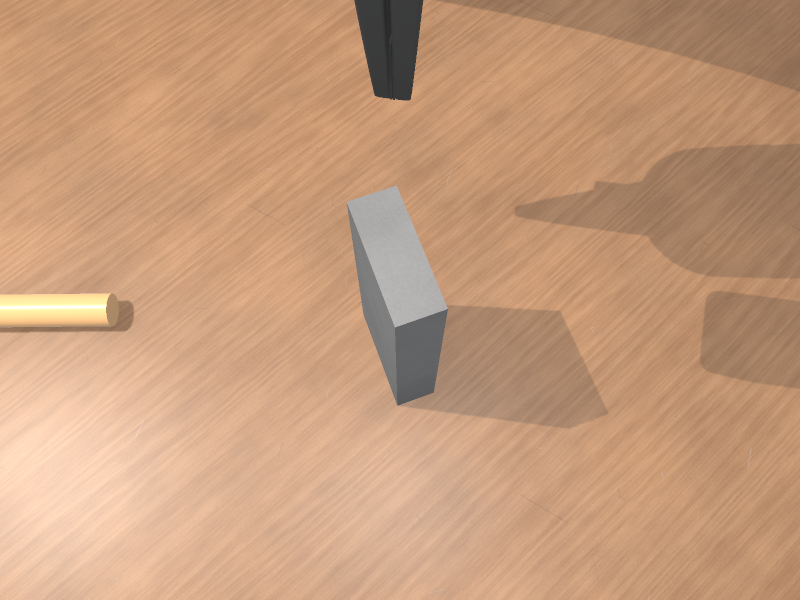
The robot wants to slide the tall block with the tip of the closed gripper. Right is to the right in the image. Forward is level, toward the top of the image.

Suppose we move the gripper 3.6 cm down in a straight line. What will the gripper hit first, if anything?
Nothing
